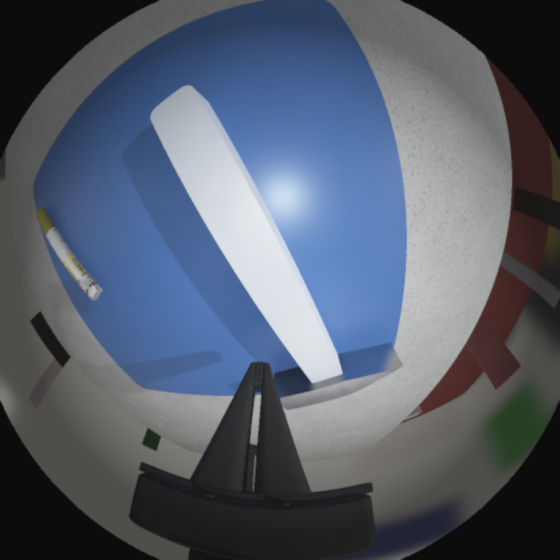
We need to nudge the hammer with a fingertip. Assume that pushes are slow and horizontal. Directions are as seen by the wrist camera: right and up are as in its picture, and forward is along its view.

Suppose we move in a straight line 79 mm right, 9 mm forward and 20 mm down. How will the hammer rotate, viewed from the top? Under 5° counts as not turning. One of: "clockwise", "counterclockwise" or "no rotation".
clockwise

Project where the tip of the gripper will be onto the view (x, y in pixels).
[357, 377]
